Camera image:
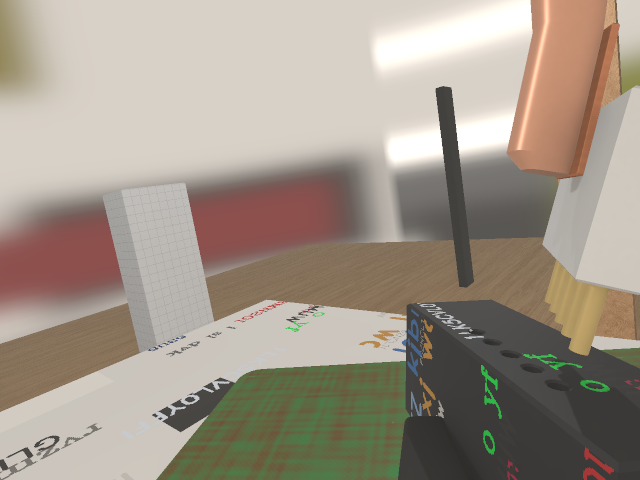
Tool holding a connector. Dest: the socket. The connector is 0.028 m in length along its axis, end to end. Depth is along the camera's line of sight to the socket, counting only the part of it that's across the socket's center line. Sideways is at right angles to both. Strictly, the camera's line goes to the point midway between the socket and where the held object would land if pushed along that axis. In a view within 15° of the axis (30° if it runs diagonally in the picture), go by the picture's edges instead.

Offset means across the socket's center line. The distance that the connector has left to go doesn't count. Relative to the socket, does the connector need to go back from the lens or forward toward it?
Back from the lens, 2.4 mm.

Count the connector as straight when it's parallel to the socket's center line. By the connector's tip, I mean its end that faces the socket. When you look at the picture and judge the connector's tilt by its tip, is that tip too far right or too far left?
The tip is too far left.

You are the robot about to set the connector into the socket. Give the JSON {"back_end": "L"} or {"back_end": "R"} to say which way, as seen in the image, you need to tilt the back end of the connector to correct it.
{"back_end": "L"}

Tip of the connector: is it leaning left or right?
Left.

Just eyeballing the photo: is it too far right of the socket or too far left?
It's too far right.

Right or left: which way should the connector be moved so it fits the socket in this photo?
left
